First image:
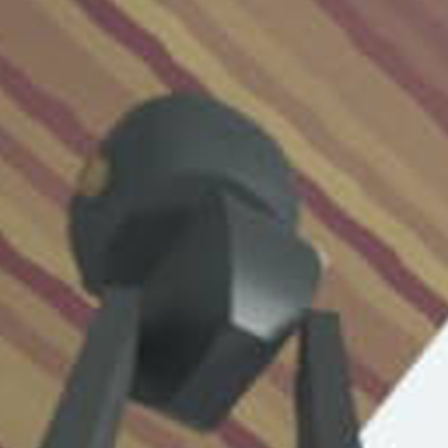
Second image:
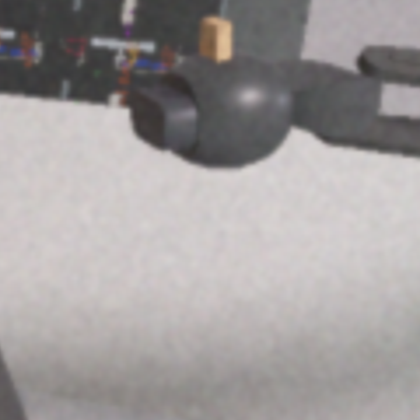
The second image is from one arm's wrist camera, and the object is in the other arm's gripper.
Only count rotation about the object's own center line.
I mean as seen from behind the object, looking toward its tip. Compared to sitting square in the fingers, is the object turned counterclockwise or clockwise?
Clockwise
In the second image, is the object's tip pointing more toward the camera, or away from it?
Toward
